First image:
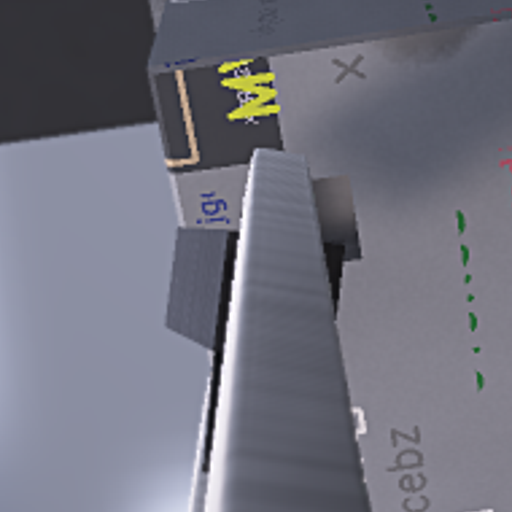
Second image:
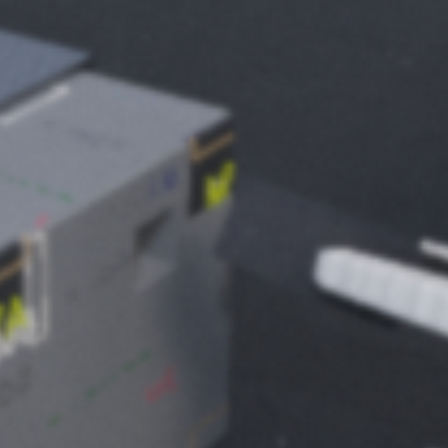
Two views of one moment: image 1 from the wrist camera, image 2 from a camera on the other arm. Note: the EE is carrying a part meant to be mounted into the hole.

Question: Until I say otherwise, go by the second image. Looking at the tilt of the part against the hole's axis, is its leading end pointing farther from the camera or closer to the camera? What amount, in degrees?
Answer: 29° closer
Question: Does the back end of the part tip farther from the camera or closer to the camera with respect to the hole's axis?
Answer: Farther
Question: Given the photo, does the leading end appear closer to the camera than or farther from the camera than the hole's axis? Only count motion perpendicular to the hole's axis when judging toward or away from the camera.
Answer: Closer
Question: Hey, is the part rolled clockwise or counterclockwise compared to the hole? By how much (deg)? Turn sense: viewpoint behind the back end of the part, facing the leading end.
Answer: 20° clockwise
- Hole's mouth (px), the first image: (308, 224)
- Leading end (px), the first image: (220, 283)
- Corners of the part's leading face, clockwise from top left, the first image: (177, 226), (274, 239), (262, 338), (164, 326)
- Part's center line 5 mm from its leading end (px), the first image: (229, 285)
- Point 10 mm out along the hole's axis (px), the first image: (310, 261)
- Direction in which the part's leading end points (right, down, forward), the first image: [-0.30, 0.18, 0.94]
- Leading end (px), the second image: (228, 213)
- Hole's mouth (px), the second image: (155, 248)
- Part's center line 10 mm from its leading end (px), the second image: (293, 239)
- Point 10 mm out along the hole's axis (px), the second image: (210, 268)
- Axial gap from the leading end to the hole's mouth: 13 mm
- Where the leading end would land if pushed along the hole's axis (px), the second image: (156, 190)
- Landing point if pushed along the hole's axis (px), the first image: (223, 234)
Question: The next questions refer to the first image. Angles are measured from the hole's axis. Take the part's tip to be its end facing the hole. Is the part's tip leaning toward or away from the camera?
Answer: It's leaning away from the camera.
